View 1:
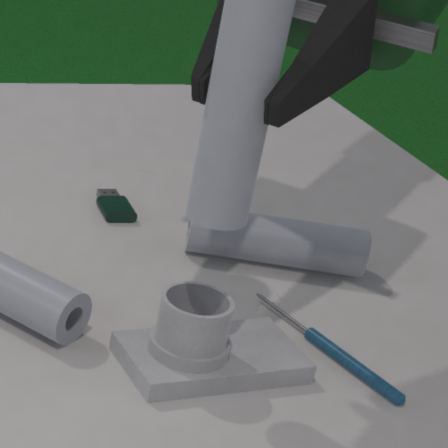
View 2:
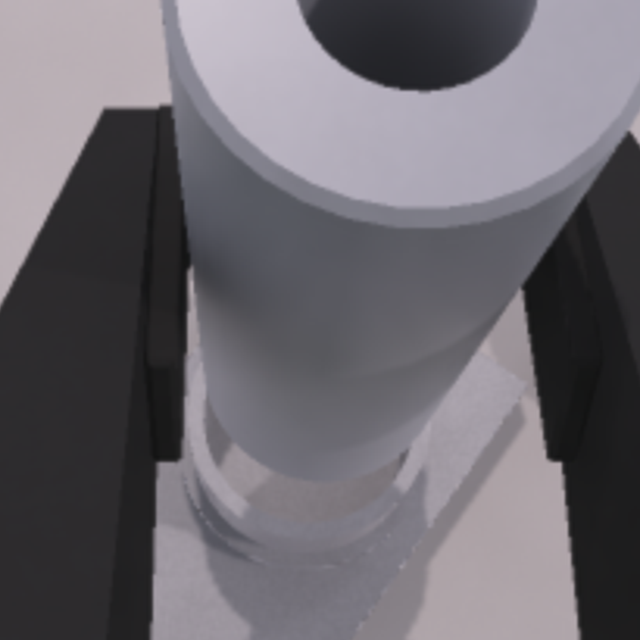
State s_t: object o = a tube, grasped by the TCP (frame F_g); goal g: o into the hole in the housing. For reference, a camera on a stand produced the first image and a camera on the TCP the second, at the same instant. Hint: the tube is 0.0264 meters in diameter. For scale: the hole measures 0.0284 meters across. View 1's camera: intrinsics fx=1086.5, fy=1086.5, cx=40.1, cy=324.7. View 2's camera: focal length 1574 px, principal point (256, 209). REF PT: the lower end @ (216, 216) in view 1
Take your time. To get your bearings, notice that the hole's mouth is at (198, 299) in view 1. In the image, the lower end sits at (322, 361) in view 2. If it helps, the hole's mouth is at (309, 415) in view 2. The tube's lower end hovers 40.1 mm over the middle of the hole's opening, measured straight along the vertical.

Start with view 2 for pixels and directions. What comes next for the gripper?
Move the tube 0.8 mm up in the image. Then guide it straight in.
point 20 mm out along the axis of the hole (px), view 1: (206, 259)
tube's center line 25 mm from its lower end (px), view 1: (227, 162)
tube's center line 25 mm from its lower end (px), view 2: (335, 308)
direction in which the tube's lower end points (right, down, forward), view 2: [-0.01, 0.30, 0.96]
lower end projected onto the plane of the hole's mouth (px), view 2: (309, 421)
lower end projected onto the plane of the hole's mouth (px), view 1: (198, 298)
